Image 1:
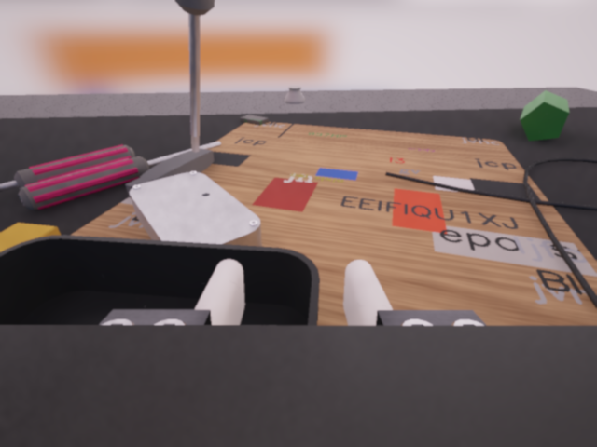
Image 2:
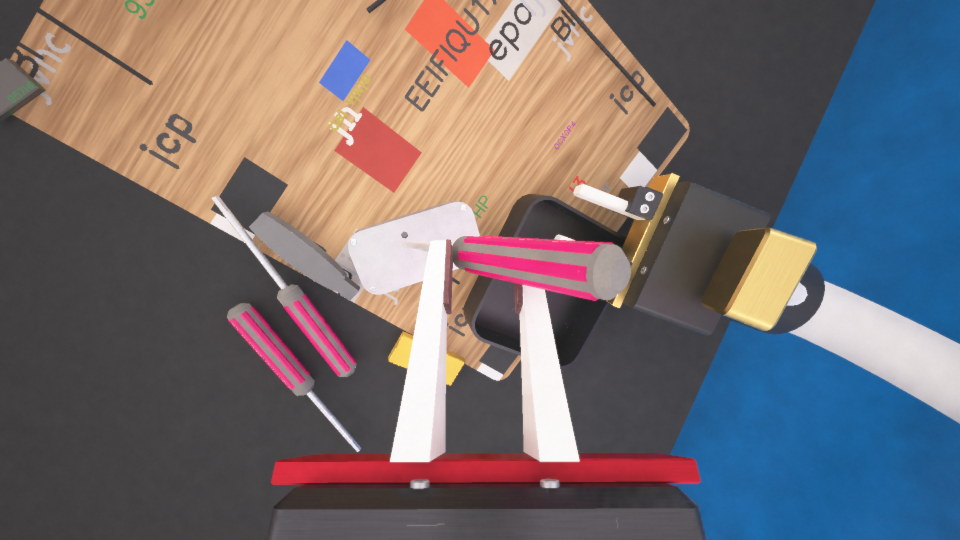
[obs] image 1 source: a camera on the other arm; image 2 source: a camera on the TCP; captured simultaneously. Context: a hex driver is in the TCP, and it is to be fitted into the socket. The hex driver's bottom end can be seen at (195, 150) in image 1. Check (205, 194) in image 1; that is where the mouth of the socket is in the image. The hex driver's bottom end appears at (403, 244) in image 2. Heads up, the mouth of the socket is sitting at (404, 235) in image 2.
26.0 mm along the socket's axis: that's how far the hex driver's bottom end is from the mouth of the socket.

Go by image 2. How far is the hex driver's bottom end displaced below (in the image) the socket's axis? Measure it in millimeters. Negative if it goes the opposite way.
1
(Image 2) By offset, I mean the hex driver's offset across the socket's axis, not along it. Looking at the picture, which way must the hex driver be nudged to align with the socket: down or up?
Up
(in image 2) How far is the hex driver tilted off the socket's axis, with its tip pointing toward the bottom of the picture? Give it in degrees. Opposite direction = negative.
6.0
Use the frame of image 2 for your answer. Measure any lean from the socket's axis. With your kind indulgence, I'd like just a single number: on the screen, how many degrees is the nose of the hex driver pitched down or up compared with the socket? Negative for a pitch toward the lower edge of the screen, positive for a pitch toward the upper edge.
-6.0°
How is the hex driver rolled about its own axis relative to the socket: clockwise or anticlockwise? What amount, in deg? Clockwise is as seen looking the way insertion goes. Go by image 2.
Can't tell exactly from this view: somewhere between 23.0 degrees clockwise and 13.0 degrees anticlockwise. A closer look or another angle would help.
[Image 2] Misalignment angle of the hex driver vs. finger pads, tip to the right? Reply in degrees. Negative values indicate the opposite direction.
-35.0
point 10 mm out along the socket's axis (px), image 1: (203, 178)
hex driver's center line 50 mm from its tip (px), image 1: (194, 53)
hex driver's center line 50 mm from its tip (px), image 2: (444, 249)
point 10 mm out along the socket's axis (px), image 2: (405, 237)
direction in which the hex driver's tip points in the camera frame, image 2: [-0.57, -0.11, 0.81]
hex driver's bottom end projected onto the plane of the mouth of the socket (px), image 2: (402, 237)
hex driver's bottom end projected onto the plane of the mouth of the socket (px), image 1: (203, 194)
